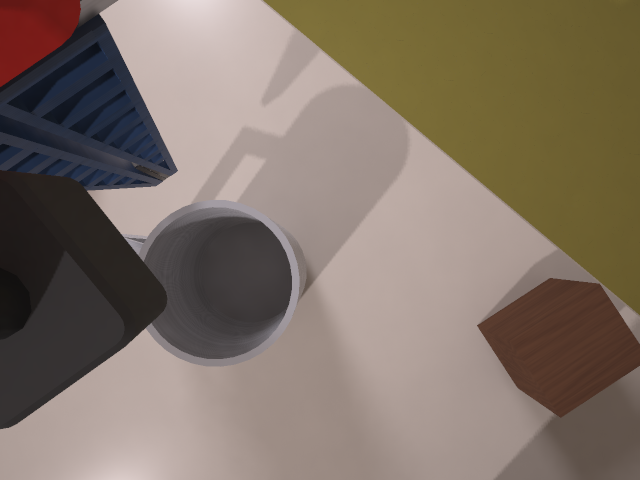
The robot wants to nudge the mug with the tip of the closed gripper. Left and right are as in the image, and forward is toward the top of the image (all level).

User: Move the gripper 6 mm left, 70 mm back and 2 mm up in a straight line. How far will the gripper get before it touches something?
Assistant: About 29 mm
